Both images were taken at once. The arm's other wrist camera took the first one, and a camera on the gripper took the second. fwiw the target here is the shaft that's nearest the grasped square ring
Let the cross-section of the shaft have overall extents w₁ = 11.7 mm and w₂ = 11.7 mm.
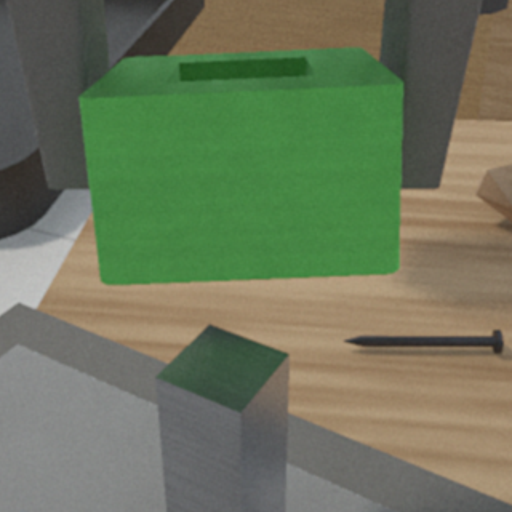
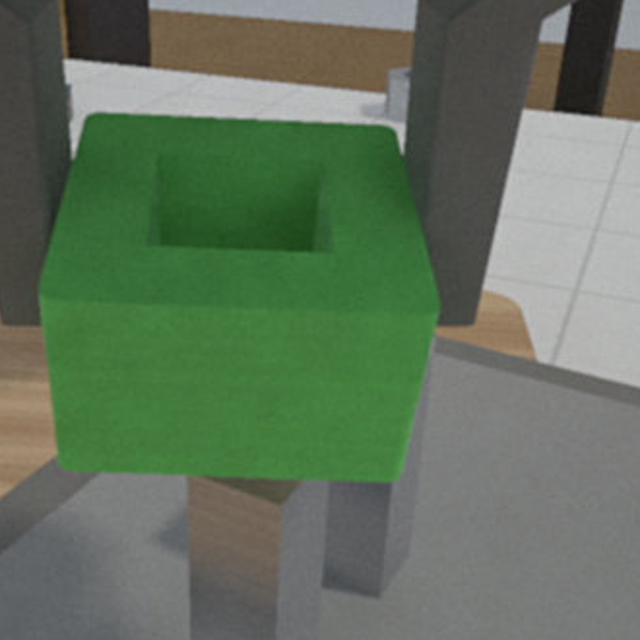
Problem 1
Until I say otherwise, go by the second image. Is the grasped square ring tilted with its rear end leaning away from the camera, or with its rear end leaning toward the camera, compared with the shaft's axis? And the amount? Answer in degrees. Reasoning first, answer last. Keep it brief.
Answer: Bottom at x=231, y=364
10 mm back along its center line: x=236, y=282
If it were straight, that would be at x=232, y=270
The difference has a component of 9.1 px toward the camera
At about 4.46 px/mm, that's 9.1 / 4.46 = 2.0 mm
Its rear end leans asin(2.0 / 10) = 12° that way, so its bottom points away from the camera
Answer: 12° toward
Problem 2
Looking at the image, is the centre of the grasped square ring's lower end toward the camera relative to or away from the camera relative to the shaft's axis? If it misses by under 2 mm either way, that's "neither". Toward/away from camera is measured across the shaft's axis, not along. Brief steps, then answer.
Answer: The second image: bottom at x=231, y=364, shaft at x=259, y=461
The first image: bottom at x=249, y=230, shaft at x=223, y=365
Let g be the gap along the axis, d the offset away from the second image's camera, and s the offset to the right in the second image
s ≈ -3.1 mm
In the second image it looks 9.3 mm out along the axis: 0.82 g + 0.57 d + 0.01 s = 9.3
In the first image it looks 15.3 mm out along the axis: 0.76 g - 0.65 d + 0.04 s = 15.3
Solving: g = 15.4 mm, d = -5.8 mm
Answer: Toward
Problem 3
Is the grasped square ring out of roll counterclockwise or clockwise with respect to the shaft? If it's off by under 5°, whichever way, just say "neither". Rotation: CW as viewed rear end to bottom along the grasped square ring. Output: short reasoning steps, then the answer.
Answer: Across its bottom, its midline runs from x=78, y=359 to x=383, y=370
Matched to the shaft, that would run from x=108, y=311 to x=370, y=424
So it's rolled about 31° counterclockwise
Answer: Counterclockwise
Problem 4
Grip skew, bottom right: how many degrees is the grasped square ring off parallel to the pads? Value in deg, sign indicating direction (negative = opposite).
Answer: -3
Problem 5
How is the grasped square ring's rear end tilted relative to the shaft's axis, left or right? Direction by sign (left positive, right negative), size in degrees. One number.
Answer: -2
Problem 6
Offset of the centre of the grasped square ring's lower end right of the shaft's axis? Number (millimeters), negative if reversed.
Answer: -3.1
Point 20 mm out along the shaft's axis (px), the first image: x=220, y=221
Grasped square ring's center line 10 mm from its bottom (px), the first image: x=245, y=146
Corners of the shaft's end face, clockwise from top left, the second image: x=186, y=471, x=241, y=421, x=330, y=451, x=281, y=506
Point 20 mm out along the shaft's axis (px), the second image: x=263, y=297
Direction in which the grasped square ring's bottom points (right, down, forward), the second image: [-0.05, 0.75, 0.66]
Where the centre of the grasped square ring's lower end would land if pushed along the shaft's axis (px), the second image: x=231, y=492
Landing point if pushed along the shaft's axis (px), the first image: x=249, y=335
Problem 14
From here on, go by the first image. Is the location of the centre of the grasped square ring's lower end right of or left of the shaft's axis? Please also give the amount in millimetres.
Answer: 3.2 mm right
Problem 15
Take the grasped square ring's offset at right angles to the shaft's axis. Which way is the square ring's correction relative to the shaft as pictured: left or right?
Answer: Left
